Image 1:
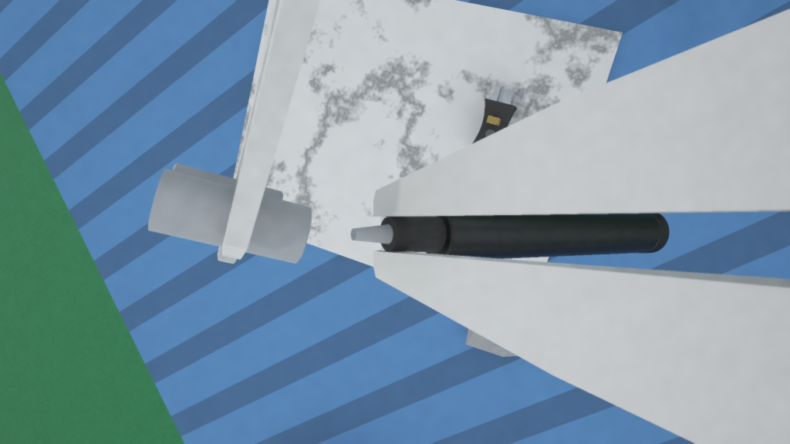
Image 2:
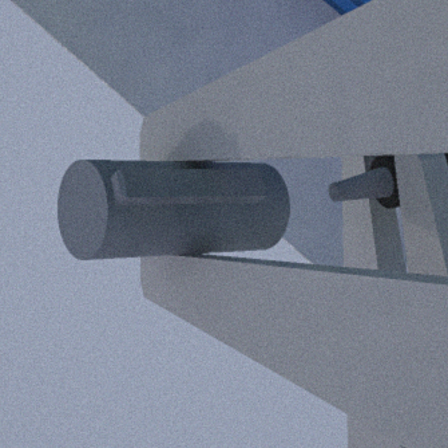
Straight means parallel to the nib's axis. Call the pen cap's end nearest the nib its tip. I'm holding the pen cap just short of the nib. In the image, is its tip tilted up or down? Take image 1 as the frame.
Down

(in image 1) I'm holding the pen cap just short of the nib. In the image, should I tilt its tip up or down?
Up

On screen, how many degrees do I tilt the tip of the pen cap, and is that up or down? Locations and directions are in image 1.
14.3°, up

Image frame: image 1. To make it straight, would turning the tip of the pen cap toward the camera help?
No

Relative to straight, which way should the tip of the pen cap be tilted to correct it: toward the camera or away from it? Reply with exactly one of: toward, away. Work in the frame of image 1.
away
